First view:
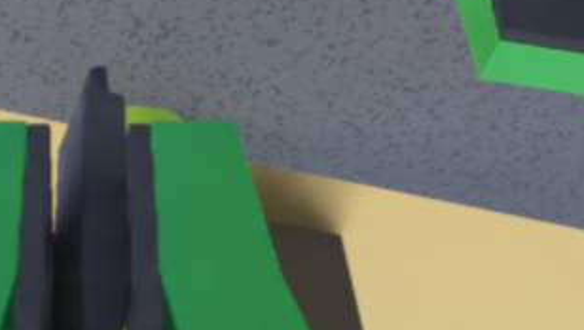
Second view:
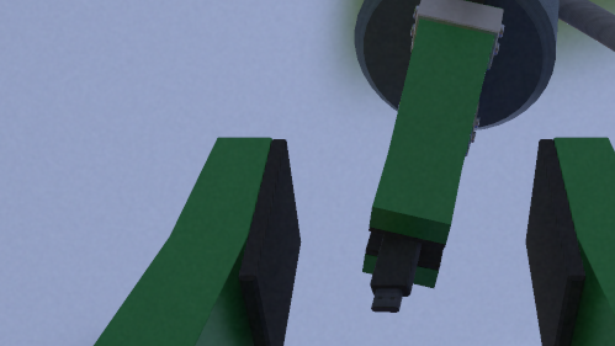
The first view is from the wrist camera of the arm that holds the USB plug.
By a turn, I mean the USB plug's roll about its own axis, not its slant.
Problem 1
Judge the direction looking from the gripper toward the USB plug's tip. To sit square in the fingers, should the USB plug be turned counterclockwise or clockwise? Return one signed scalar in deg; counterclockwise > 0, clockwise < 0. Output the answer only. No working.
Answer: +19
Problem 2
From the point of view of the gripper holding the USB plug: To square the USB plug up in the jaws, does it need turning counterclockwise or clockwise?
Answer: counterclockwise
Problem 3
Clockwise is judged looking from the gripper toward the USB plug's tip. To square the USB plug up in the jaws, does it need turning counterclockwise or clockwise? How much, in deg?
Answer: counterclockwise, 19°
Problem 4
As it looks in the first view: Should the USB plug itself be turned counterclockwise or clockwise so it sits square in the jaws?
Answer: counterclockwise
